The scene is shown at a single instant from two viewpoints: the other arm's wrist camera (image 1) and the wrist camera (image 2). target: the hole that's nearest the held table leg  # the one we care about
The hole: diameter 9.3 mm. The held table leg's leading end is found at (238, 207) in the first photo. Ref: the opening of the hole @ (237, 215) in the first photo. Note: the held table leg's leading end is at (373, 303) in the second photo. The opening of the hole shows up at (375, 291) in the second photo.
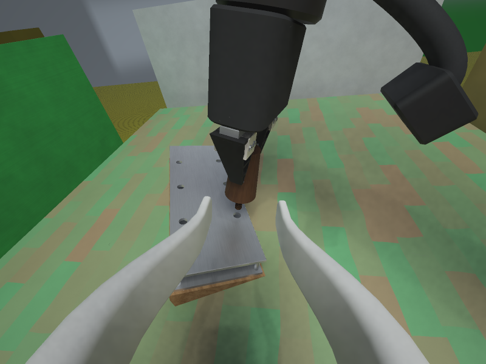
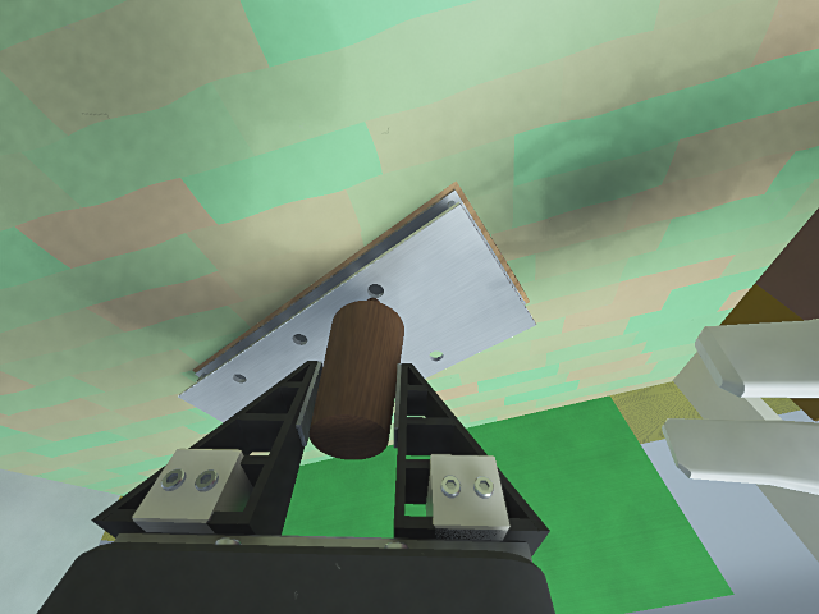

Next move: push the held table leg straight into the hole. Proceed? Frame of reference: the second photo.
Yes. It's lined up and straight, so slide it straight in.
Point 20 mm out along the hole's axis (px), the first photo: (239, 202)
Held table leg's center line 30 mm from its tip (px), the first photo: (241, 187)
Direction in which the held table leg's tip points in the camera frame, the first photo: [-0.13, 0.79, 0.60]
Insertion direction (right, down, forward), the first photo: [-0.13, 0.79, 0.59]
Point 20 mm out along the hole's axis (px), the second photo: (371, 312)
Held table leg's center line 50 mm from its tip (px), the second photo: (360, 375)
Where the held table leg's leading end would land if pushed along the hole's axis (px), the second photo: (375, 291)
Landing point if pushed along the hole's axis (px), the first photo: (237, 215)
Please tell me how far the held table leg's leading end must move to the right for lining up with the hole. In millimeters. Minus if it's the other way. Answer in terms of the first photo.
0
